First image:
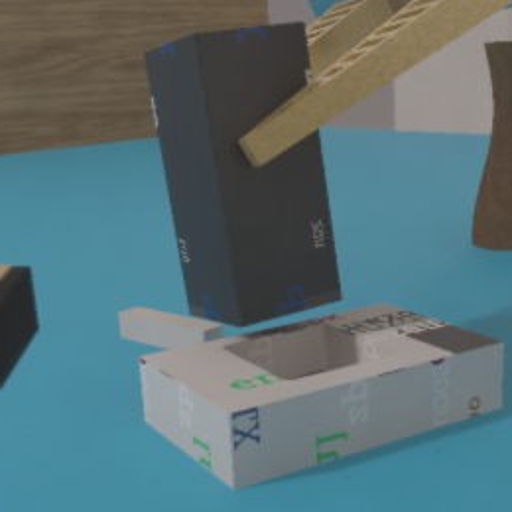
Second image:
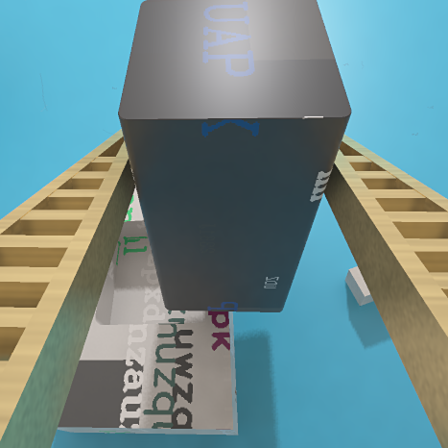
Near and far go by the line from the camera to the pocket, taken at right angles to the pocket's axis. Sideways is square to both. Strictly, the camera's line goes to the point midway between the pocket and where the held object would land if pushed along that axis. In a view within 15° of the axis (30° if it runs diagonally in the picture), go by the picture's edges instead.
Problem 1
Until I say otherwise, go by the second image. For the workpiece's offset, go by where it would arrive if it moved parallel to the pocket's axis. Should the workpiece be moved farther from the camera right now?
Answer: Yes
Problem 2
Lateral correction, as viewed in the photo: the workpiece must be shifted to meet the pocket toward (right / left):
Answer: Left
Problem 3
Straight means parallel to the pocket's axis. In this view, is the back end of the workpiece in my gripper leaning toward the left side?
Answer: No
